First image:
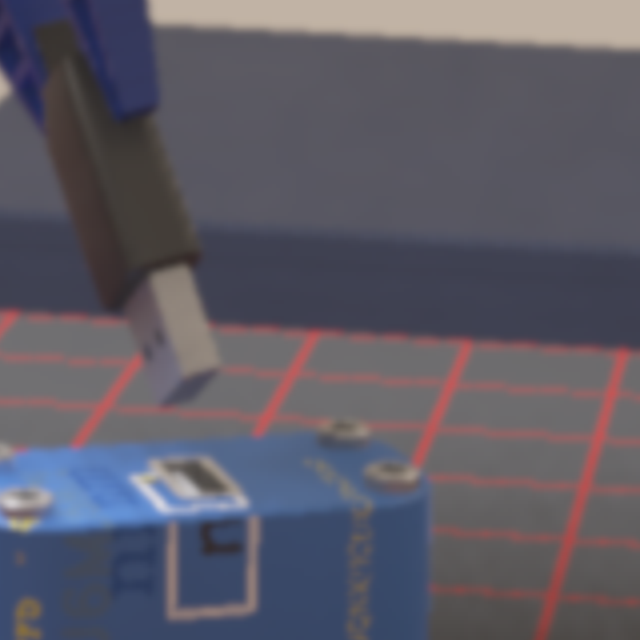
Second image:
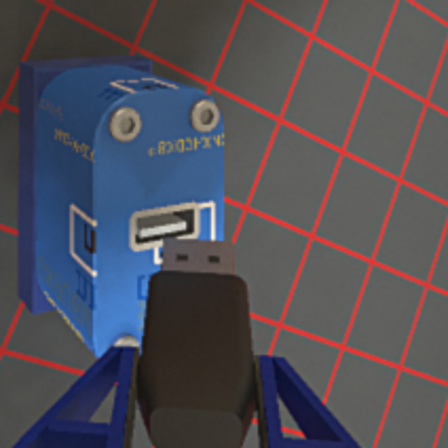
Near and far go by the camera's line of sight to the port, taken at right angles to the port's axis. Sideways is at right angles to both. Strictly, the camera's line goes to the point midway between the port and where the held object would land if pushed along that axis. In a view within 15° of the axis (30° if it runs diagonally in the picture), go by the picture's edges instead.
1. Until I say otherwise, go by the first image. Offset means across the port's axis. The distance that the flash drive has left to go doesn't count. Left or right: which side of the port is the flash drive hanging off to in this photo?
left

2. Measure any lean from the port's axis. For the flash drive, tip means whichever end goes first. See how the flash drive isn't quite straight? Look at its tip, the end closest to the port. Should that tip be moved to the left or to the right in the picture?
Left

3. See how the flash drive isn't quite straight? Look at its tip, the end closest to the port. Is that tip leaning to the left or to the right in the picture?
Right

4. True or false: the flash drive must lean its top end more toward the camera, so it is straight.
True

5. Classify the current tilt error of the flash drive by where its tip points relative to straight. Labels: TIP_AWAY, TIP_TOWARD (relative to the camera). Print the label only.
TIP_TOWARD

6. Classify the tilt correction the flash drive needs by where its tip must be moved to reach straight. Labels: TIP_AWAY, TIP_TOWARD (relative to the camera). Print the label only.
TIP_AWAY

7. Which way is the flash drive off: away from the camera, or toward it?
toward

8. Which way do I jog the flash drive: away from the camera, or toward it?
away
